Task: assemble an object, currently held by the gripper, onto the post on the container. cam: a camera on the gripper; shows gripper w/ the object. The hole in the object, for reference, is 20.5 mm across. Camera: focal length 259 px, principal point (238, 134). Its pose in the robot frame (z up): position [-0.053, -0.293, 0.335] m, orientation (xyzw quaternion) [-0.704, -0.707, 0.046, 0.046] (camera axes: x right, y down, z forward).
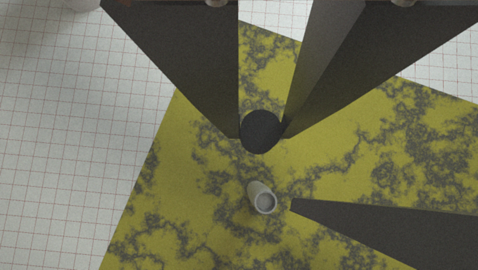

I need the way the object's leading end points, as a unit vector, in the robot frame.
[0.05, 0.00, -1.00]

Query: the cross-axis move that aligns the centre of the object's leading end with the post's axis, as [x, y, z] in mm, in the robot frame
[48.1, 8.5, 0.0]

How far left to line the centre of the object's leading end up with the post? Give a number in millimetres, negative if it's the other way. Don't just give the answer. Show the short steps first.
Leading end at (257, 136), post at (265, 202)
Gap along the axis ≈ 34.5 mm
Pushed straight on, it lands at (254, 141)
Its miss has a component of 10.4 px left
Scale that way ≈ 1.25 px/mm
Offset = 10.4 / 1.25 = 8.3 mm
=> -8.3

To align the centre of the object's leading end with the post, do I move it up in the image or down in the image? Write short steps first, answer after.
Leading end at (257, 136), post at (265, 202)
Gap along the axis ≈ 34.5 mm
Pushed straight on, it lands at (254, 141)
Its miss has a component of 60.5 px up in the image
Scale that way ≈ 1.26 px/mm
Offset = 60.5 / 1.26 = 48.0 mm
=> Down

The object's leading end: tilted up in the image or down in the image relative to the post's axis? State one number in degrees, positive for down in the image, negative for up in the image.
3

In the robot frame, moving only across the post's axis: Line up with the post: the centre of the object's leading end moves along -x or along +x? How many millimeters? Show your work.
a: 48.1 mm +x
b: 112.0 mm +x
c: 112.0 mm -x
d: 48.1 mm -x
Move right ≈ 8.3 mm, along [0.00, 1.00, 0.00]
Move down in the image ≈ 48.1 mm, along [1.00, 0.00, 0.00]
x: 8.3 × 0.0 + 48.1 × 1.0 = 48.1 mm
=> a

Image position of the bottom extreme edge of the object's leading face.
(258, 154)

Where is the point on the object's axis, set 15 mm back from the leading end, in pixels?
(259, 132)

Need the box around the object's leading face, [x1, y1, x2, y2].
[239, 119, 275, 154]

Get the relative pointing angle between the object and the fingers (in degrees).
12

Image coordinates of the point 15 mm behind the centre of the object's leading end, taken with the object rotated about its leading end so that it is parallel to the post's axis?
(259, 133)

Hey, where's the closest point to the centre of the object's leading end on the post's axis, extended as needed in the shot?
(271, 209)

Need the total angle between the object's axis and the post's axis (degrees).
3
